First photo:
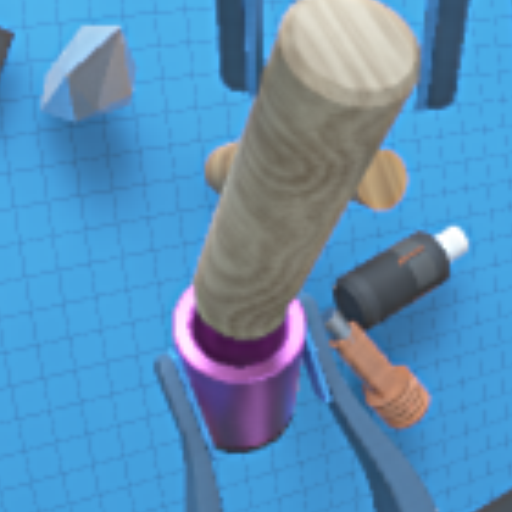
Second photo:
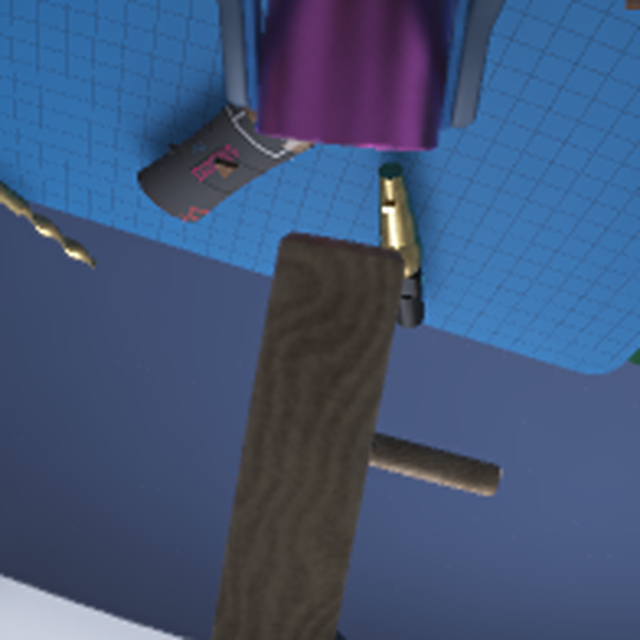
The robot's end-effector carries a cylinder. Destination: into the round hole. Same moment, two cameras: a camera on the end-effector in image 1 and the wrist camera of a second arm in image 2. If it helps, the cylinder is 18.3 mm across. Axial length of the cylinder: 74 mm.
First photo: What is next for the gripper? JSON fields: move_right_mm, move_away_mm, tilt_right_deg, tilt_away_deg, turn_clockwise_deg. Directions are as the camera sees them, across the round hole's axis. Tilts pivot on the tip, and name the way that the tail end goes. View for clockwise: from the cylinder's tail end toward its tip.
{"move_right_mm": 0.0, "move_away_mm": 2.7, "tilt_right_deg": -10, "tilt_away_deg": 8, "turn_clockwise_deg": 0}
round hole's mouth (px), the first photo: (239, 322)
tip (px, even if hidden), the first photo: (240, 295)
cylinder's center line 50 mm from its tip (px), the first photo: (307, 144)
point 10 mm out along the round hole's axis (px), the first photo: (240, 294)
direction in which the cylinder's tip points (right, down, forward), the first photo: [-0.29, 0.42, 0.86]
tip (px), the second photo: (345, 241)
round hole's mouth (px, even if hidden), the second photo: (346, 140)
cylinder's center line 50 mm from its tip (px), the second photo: (283, 578)
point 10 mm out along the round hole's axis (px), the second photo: (339, 210)
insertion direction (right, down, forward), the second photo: [0.10, -0.97, -0.22]
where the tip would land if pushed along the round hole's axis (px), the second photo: (354, 142)
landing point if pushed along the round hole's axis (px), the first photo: (239, 334)
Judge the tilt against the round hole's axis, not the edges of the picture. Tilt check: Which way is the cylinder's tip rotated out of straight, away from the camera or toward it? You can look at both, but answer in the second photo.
The tip is rotated 11° away from the camera.
